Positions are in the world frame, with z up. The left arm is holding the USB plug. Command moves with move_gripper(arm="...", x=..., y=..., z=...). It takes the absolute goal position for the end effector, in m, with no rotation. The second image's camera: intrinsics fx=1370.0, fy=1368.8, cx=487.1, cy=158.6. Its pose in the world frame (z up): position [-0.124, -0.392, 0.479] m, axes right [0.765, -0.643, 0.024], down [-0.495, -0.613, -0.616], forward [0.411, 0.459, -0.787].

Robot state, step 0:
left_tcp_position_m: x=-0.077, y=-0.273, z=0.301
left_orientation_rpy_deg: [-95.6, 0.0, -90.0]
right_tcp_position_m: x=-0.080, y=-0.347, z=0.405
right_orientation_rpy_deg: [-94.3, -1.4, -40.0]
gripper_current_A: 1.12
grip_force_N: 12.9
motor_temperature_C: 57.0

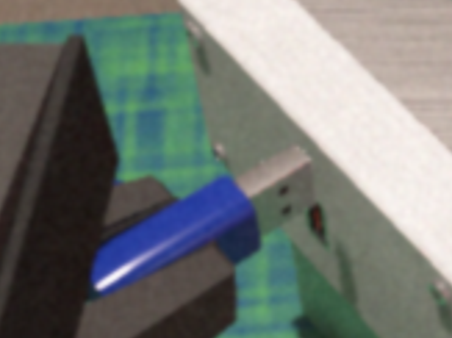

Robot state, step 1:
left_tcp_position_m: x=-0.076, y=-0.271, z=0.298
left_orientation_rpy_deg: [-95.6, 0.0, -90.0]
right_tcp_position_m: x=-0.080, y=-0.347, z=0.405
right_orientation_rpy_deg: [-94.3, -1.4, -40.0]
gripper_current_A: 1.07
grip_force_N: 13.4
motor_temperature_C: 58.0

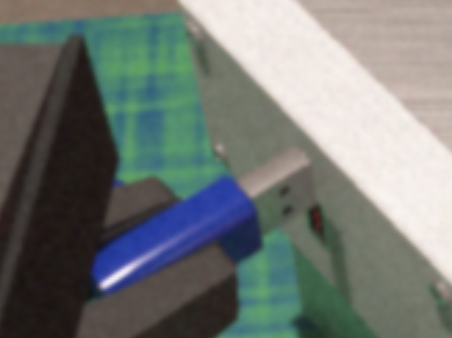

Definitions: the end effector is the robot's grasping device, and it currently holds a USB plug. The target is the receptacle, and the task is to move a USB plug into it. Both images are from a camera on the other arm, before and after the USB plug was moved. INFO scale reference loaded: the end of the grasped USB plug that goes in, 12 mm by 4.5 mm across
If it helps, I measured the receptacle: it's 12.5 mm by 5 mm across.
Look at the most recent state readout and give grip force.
13.4 N
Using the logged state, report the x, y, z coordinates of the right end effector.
x=-0.080, y=-0.347, z=0.405
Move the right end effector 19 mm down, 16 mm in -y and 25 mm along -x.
move_gripper(arm="right", x=-0.105, y=-0.363, z=0.386)
